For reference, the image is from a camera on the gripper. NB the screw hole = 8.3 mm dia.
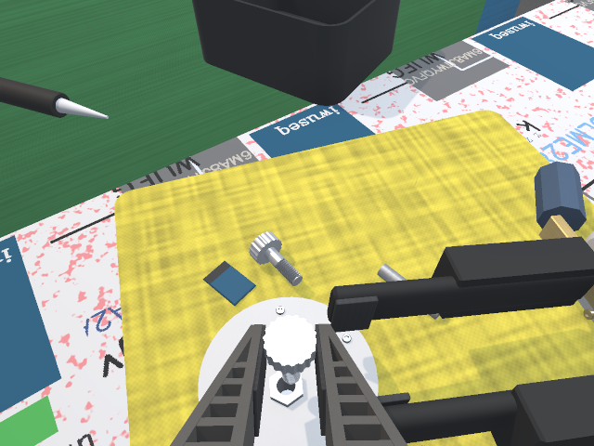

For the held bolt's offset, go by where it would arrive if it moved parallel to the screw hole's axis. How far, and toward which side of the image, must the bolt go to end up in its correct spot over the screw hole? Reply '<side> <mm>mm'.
left 3mm
